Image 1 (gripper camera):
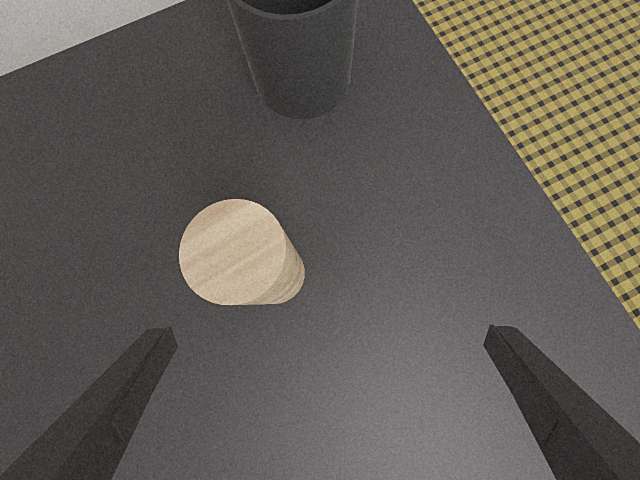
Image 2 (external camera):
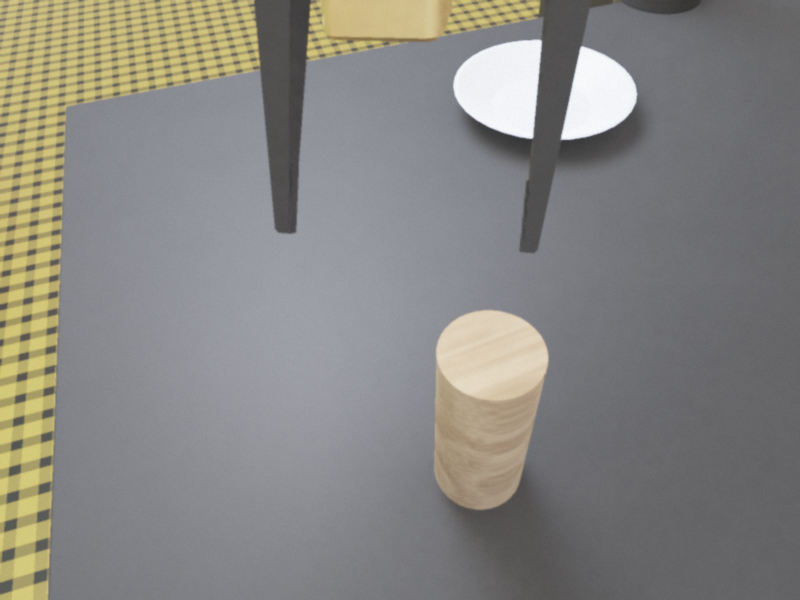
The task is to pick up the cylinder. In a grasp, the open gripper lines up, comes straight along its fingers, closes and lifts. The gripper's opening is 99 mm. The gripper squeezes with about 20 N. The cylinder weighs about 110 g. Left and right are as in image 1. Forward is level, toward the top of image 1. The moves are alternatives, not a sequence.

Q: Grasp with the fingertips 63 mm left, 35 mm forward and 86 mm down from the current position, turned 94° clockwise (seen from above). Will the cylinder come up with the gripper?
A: No.

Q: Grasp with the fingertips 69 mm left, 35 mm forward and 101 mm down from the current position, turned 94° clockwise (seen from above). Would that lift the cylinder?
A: No

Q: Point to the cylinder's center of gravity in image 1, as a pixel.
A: [259, 265]

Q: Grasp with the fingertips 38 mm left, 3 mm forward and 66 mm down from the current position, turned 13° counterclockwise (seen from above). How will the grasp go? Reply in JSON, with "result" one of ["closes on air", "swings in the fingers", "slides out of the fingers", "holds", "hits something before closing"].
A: {"result": "closes on air"}

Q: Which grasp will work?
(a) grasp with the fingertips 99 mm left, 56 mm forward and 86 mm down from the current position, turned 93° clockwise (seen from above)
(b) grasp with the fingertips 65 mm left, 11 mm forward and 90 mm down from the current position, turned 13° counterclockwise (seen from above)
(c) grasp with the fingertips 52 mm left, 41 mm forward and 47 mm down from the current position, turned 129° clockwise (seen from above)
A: (c)

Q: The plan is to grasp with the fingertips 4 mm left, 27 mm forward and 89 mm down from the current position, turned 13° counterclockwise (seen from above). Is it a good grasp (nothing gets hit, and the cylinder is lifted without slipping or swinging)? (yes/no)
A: no

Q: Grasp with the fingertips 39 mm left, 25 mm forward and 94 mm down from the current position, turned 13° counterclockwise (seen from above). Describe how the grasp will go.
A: It's held firmly, and lifts cleanly.

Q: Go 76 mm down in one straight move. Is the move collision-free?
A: Yes.

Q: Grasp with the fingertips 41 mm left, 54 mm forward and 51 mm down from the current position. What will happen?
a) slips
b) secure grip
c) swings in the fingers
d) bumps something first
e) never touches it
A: b

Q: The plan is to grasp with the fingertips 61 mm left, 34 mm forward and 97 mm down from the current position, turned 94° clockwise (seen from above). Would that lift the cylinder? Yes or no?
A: No
